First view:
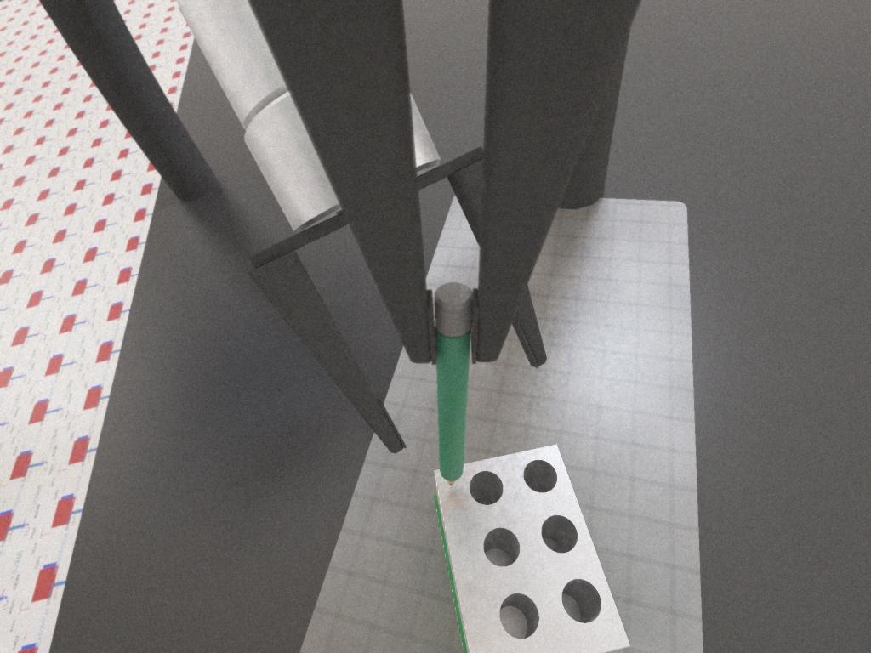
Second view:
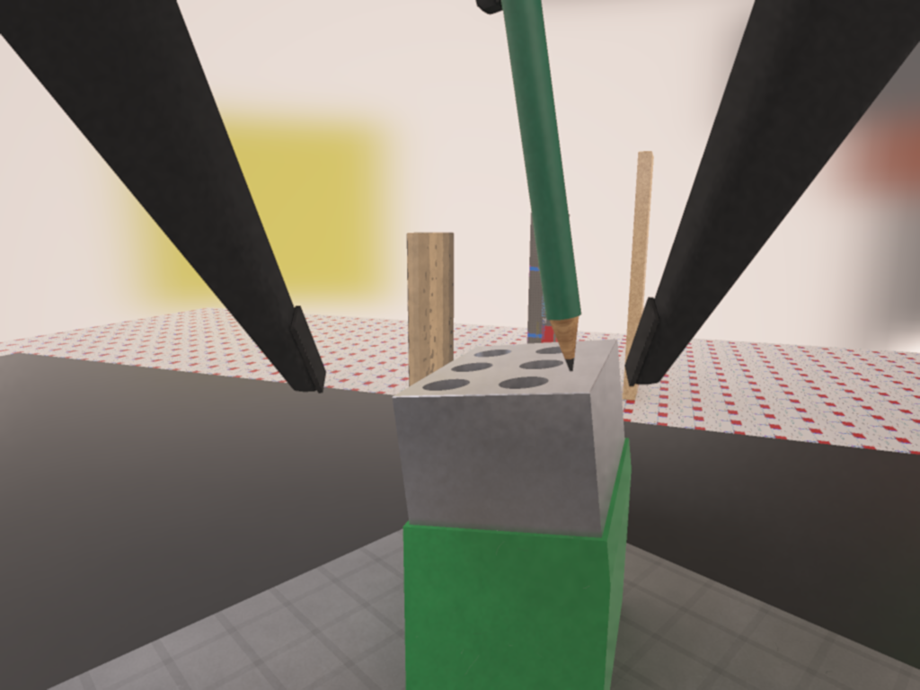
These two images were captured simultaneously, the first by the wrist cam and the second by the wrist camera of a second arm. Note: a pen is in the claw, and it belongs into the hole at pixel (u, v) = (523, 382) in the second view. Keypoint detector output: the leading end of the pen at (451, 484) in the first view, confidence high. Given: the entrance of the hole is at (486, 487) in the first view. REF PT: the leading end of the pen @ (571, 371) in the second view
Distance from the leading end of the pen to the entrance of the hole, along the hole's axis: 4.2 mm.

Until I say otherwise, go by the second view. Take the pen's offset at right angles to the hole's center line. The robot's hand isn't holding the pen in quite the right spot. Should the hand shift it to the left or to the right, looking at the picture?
It should shift it to the left.
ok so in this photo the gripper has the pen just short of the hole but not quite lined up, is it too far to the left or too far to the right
too far to the right
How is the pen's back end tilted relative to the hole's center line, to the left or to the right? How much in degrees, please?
left, 3°
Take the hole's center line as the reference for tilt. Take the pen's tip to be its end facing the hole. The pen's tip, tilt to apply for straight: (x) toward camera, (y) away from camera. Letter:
x
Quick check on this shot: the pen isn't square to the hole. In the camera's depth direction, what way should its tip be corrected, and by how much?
Toward the camera, 3°
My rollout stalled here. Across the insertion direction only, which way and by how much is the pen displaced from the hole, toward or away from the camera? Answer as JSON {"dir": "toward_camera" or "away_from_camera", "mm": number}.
{"dir": "toward_camera", "mm": 7}
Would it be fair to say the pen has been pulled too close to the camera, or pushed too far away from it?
pulled
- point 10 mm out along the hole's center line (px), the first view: (487, 480)
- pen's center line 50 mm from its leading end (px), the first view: (451, 437)
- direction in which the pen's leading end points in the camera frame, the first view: [0.01, 0.65, 0.76]
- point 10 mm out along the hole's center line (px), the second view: (520, 353)
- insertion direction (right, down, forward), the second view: [0.11, 0.98, 0.15]
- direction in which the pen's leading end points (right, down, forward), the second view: [0.17, 0.97, 0.20]
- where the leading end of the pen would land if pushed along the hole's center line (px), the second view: (572, 383)
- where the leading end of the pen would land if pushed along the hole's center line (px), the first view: (451, 487)
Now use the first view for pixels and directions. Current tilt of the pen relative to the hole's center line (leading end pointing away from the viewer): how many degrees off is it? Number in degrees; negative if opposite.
-4
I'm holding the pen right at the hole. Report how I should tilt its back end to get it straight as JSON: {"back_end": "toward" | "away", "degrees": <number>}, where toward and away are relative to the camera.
{"back_end": "toward", "degrees": 4}
